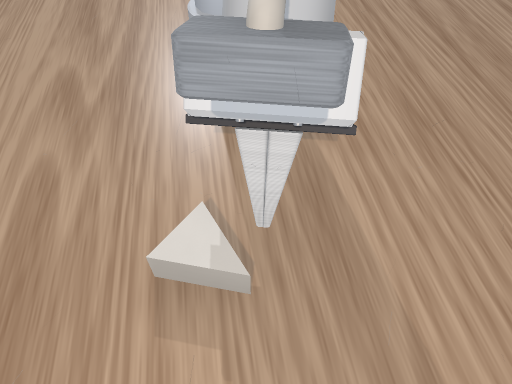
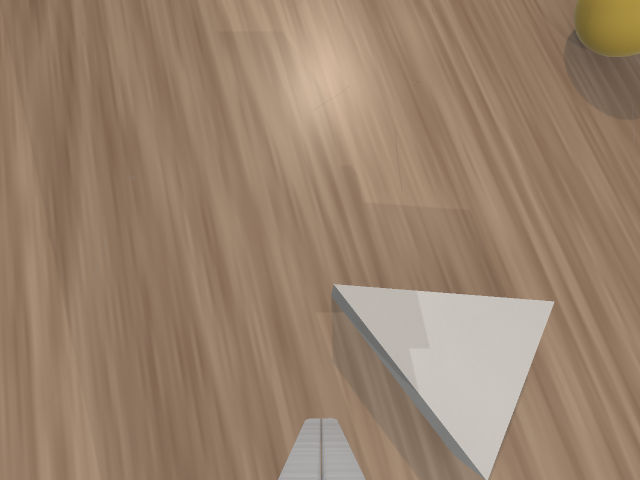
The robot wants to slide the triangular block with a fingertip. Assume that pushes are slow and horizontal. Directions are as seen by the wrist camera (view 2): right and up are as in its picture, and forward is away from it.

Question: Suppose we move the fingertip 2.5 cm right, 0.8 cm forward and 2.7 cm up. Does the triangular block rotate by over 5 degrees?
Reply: Yes

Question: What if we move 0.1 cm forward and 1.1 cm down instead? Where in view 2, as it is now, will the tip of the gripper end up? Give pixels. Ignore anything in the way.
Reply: [321, 461]

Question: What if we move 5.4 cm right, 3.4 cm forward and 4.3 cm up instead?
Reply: [463, 267]
